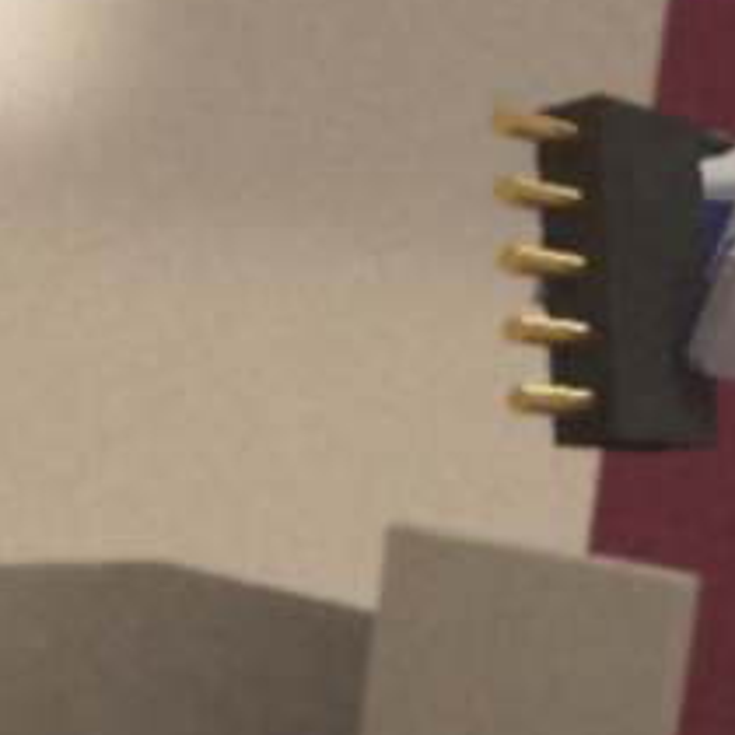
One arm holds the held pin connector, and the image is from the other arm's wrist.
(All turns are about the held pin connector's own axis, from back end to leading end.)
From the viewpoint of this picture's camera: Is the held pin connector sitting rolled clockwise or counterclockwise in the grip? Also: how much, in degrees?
Counterclockwise, 29.5°
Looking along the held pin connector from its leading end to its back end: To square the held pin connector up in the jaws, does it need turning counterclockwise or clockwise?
Clockwise
